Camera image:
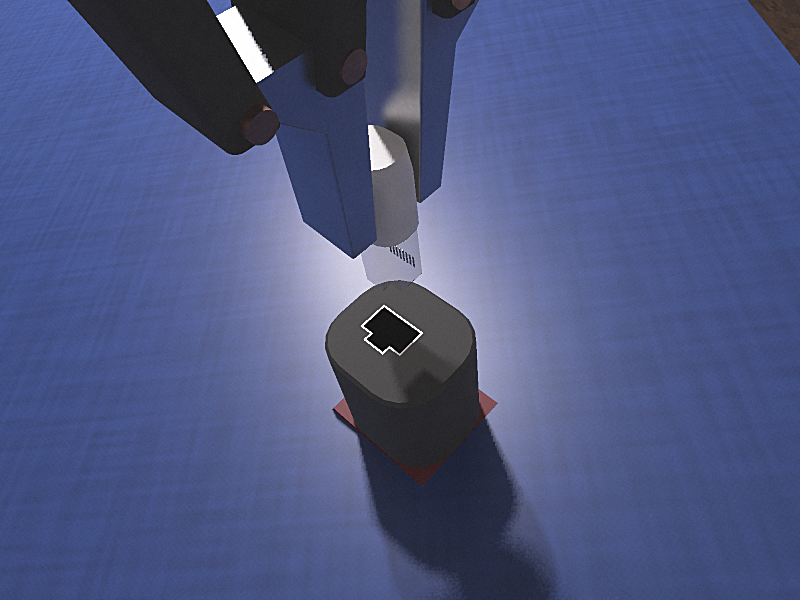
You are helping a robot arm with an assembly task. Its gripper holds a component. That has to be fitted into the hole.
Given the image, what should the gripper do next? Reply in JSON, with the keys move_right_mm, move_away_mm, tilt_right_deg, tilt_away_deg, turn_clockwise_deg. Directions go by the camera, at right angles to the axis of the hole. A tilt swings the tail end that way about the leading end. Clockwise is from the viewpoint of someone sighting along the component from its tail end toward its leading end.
{"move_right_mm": -3.2, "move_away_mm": -4.5, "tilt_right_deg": -1, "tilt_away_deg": 1, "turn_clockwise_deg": 1}
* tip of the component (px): (392, 270)
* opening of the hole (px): (391, 329)
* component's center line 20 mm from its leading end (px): (381, 205)
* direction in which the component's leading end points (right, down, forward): [0.10, 0.59, 0.80]
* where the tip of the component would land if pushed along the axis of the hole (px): (401, 311)
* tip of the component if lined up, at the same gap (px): (381, 288)
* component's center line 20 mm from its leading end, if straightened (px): (379, 205)
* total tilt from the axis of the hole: 1°
